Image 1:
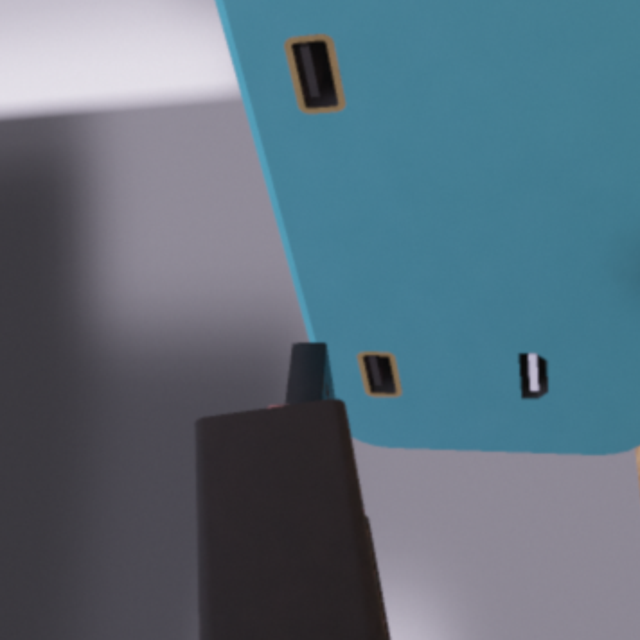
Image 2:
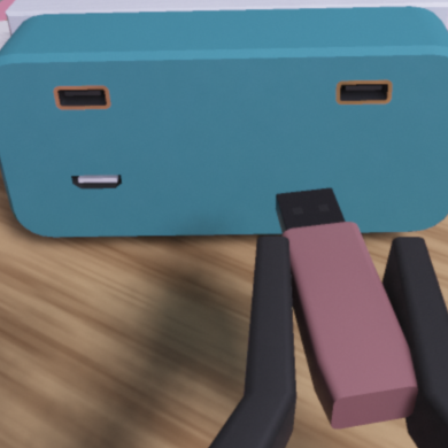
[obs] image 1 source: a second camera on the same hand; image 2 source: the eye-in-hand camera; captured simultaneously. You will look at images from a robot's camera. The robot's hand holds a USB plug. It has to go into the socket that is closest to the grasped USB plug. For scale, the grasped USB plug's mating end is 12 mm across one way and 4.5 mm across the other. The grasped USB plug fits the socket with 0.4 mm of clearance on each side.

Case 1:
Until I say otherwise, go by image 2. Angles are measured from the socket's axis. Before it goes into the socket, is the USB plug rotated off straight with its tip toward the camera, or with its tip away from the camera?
It's rotated with its tip toward the camera.
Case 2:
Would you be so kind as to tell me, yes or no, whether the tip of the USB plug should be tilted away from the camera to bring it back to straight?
Yes
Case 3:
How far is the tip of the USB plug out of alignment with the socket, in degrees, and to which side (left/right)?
9 degrees, left
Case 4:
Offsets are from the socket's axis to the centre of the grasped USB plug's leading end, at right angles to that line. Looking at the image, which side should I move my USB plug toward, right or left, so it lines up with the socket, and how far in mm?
Right, 18.5 mm
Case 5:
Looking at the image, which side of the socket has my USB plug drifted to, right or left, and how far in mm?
Left, 18.5 mm
